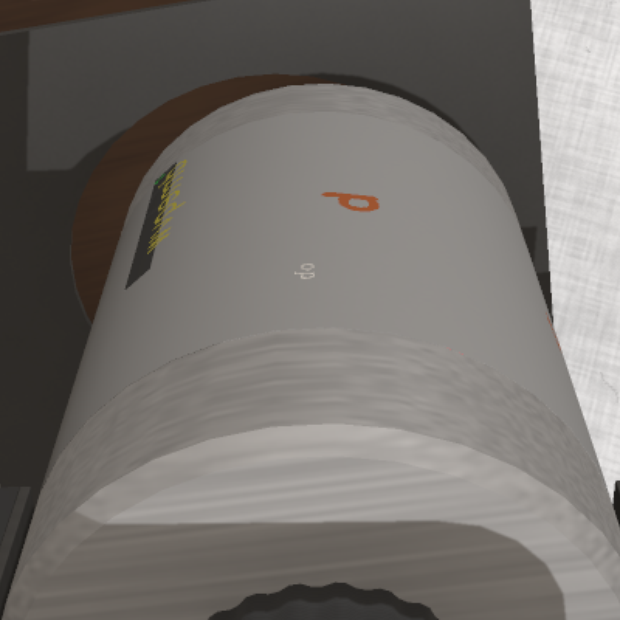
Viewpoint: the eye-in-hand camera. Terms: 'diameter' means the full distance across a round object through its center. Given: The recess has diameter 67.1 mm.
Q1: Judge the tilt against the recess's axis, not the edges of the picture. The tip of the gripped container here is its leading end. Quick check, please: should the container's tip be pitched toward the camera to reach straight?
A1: Yes
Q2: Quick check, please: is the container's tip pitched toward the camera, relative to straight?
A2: No
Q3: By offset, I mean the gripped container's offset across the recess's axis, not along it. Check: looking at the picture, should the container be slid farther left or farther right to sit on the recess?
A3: Farther left
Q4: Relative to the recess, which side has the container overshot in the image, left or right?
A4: Right
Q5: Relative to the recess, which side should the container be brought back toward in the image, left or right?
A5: Left
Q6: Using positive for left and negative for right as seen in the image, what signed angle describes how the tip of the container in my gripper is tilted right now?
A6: -5°
